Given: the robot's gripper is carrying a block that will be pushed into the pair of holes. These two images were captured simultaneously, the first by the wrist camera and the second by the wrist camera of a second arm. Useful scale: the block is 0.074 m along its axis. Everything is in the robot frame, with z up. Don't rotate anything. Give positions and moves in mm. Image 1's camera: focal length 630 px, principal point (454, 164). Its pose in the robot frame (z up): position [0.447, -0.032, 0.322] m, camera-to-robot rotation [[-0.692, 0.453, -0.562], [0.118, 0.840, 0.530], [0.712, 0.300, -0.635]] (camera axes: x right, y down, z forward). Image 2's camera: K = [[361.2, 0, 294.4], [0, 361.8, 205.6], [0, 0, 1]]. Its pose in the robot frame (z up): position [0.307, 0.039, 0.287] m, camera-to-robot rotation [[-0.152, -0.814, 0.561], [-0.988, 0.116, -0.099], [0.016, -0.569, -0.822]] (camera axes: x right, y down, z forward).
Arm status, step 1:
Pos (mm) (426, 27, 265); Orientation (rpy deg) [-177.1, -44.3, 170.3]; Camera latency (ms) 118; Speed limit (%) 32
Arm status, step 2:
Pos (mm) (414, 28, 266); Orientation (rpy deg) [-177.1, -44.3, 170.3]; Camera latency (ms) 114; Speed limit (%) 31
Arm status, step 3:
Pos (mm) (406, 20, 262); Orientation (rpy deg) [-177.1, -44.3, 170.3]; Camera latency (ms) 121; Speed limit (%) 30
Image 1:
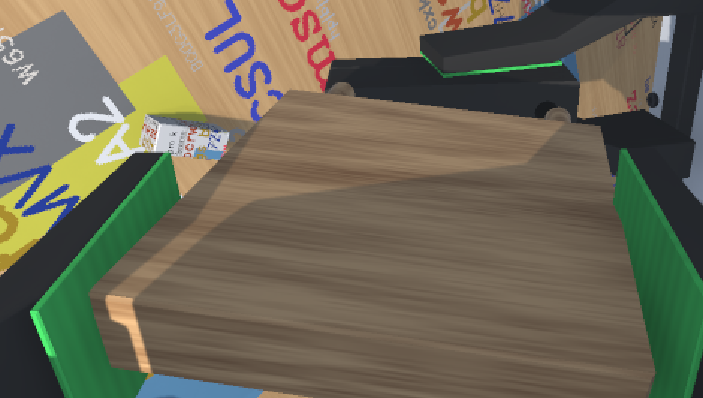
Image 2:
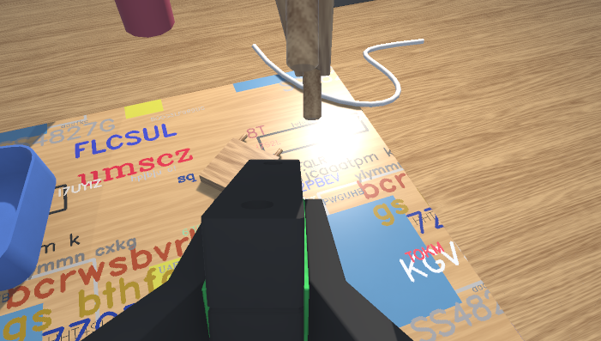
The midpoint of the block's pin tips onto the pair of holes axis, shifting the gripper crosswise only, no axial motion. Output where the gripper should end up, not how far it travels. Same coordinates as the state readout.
(405, 29, 264)

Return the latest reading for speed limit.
30%

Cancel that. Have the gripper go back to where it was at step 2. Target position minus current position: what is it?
(8, 8, 4)

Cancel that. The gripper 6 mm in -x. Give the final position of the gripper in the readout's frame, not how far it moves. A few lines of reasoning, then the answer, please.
Now at (406, 20, 262)
Move by (-6, 0, 0)
x: 406 - 6 = 400
y: 20 + 0 = 20
z: 262 + 0 = 262
Answer: (400, 20, 262)
